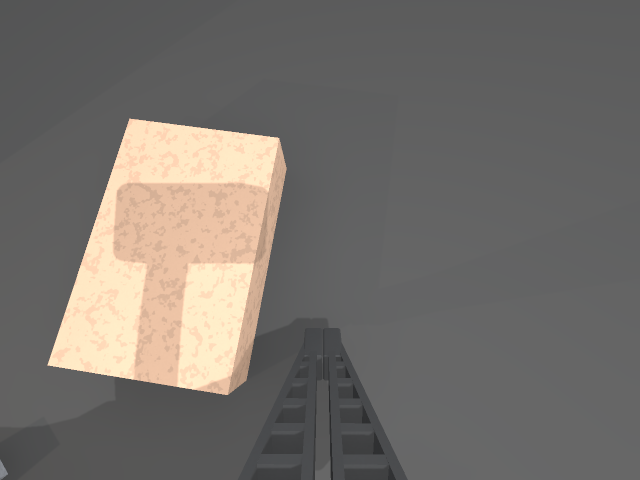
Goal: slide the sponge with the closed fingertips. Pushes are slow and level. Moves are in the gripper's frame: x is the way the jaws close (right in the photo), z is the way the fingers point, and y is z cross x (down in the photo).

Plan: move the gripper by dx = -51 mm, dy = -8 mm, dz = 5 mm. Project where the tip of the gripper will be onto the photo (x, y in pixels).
[208, 317]

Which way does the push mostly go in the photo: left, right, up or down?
left

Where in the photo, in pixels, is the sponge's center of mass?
[188, 249]

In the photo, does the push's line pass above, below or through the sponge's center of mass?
Below it

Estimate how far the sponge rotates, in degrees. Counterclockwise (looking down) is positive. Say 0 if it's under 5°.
-18

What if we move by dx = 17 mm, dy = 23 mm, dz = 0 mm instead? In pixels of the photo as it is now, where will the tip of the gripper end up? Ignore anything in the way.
[359, 383]

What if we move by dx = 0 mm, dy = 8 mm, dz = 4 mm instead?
[322, 349]

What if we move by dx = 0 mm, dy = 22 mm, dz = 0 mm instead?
[322, 381]

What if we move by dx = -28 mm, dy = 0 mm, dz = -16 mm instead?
[252, 362]

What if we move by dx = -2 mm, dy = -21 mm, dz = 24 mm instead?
[319, 274]

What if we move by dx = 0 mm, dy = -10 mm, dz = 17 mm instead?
[322, 301]
